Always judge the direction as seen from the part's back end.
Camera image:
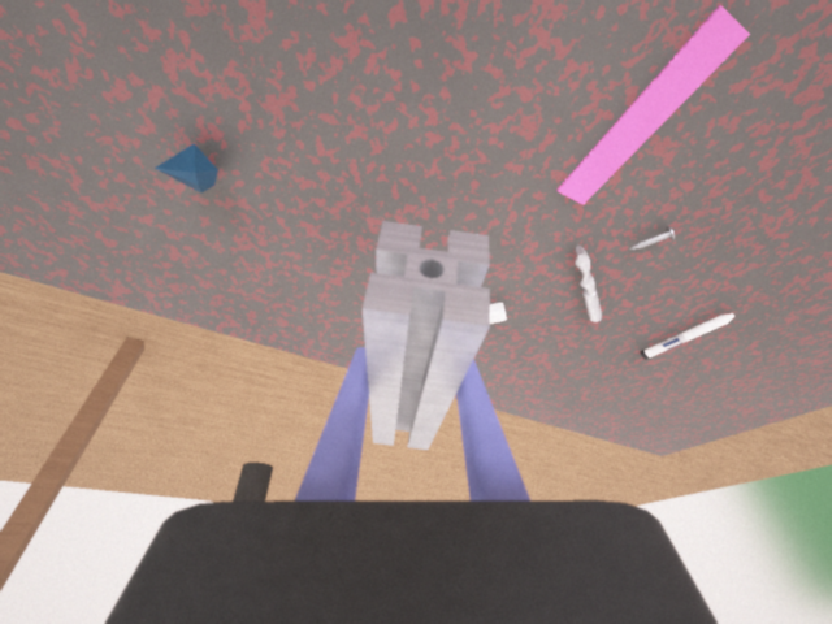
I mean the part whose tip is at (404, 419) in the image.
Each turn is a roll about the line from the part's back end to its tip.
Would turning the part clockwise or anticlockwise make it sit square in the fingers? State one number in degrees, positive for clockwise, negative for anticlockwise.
-6
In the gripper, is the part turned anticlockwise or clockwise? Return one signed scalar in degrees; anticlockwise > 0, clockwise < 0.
-6
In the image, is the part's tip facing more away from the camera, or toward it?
Away
